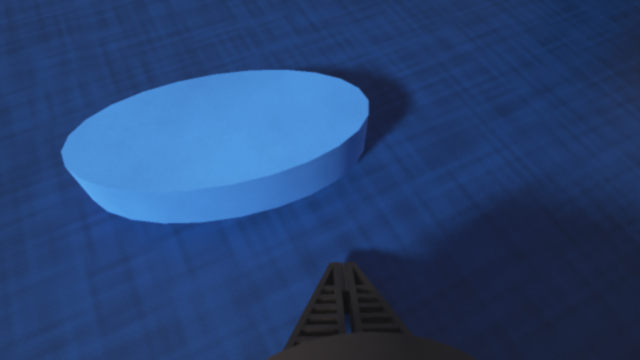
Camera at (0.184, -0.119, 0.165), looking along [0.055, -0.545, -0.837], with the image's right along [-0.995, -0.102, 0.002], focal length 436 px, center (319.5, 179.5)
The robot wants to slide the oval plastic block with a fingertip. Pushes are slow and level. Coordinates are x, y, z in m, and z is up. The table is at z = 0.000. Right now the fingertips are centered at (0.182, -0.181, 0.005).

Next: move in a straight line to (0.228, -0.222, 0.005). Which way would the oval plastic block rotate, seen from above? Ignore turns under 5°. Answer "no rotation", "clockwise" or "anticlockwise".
no rotation

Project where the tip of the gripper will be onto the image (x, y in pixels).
(244, 174)

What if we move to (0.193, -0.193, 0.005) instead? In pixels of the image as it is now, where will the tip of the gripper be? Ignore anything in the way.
(316, 243)

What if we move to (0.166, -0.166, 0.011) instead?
(384, 313)

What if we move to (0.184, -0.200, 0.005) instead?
(338, 228)
